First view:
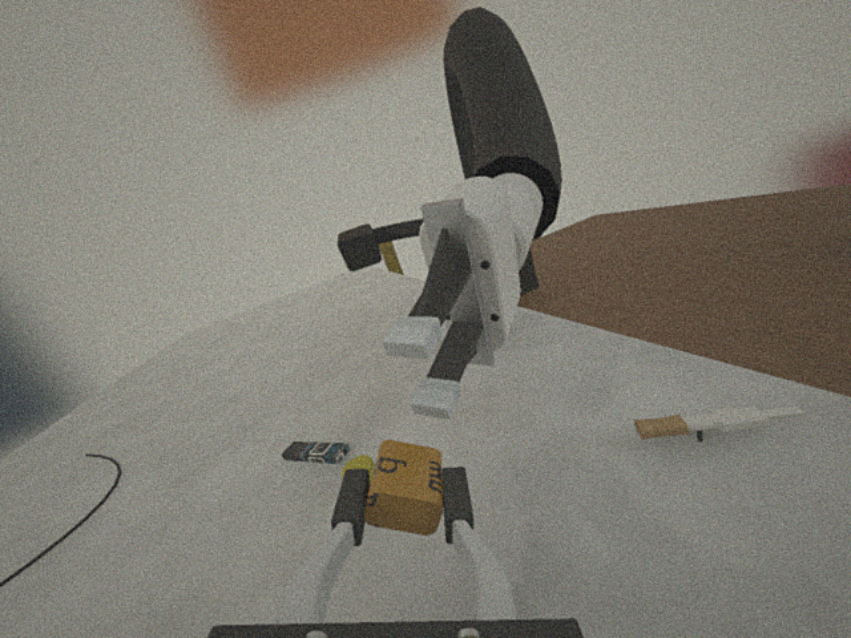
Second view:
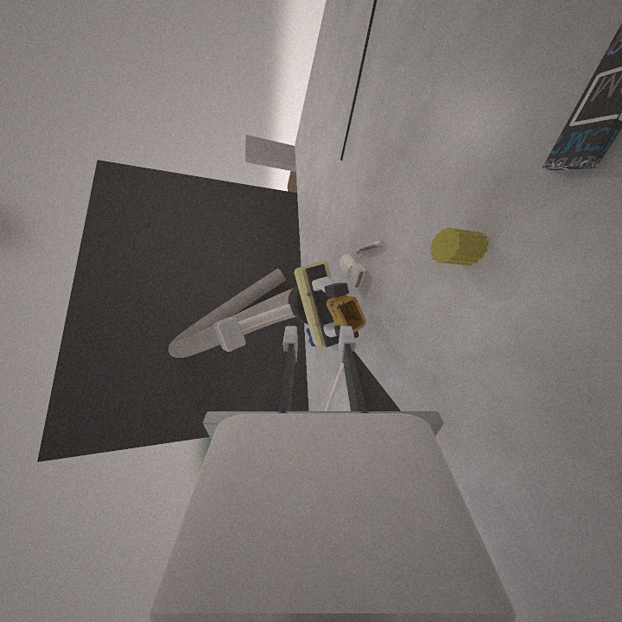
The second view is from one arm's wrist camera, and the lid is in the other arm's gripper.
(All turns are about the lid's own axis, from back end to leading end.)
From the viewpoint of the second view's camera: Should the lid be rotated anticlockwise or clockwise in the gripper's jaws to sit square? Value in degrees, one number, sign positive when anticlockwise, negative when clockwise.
-12.6
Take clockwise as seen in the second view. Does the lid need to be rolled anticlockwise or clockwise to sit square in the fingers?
Clockwise
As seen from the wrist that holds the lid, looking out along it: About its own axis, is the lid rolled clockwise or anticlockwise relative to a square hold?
Clockwise
